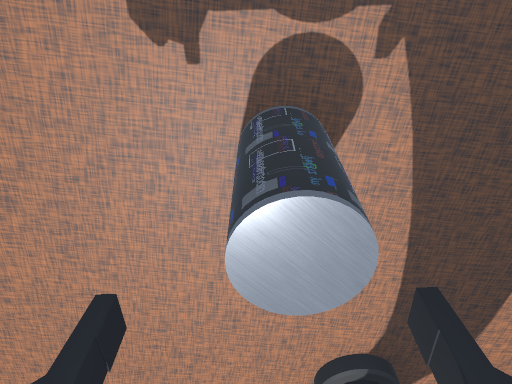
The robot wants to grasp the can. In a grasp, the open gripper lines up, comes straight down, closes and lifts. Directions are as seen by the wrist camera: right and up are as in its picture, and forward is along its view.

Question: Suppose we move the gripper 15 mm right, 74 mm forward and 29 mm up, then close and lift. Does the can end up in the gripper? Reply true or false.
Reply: true

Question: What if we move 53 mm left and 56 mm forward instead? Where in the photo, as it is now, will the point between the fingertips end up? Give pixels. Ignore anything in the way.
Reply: (152, 270)

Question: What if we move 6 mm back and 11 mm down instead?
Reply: (266, 349)
